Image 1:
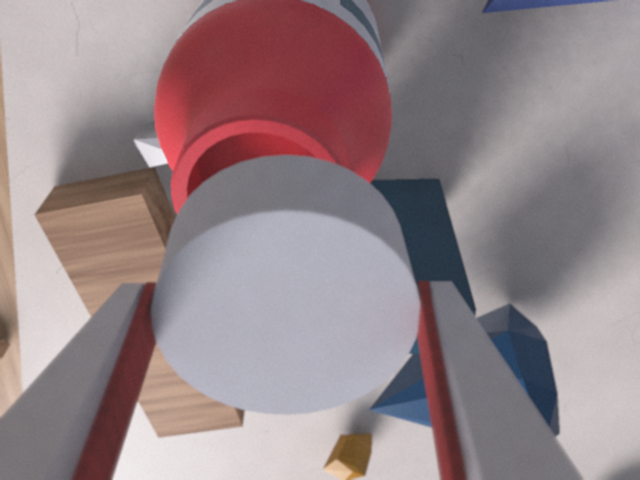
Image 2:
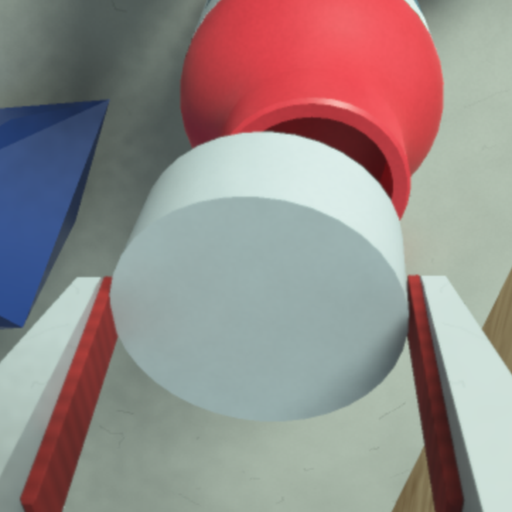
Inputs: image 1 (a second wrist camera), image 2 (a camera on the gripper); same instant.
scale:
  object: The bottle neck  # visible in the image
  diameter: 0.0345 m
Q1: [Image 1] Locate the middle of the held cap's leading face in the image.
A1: (287, 259)
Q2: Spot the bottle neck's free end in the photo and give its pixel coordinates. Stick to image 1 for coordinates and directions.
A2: (260, 199)
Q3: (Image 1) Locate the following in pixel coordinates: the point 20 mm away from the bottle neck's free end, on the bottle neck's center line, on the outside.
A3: (249, 261)
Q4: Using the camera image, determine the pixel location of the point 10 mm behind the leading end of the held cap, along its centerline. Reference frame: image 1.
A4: (287, 296)
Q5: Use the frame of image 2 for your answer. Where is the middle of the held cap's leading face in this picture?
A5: (271, 248)
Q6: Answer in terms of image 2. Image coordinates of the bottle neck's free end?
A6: (311, 191)
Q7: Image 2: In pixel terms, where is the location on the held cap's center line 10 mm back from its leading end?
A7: (263, 290)
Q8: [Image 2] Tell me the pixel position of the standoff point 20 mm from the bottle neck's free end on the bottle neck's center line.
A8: (311, 260)
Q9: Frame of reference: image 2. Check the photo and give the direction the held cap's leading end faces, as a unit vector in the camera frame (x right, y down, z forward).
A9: [0.07, -0.57, 0.81]
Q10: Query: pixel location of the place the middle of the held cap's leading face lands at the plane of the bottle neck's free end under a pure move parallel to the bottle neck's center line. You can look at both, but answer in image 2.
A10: (275, 186)
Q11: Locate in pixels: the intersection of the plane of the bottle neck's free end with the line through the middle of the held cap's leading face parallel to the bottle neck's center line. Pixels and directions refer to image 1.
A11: (292, 203)
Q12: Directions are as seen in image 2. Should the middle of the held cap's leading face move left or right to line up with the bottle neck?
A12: Right
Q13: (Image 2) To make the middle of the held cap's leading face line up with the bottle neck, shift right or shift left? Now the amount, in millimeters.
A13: 6.2 mm right
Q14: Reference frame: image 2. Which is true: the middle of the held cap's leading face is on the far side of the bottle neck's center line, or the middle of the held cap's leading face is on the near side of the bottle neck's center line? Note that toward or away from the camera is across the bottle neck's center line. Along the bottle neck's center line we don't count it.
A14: Near side
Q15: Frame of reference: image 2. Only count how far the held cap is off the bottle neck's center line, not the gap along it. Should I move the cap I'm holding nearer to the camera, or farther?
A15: I should move it farther.
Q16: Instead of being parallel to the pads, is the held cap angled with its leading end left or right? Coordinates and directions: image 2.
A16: Right
